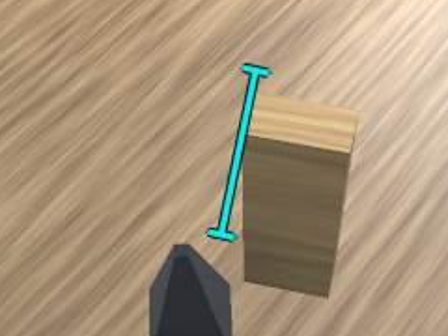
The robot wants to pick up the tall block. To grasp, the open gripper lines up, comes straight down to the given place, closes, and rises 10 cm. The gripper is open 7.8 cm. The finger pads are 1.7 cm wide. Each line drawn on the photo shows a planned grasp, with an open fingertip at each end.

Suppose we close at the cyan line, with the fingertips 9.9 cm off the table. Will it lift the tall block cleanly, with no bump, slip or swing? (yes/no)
yes
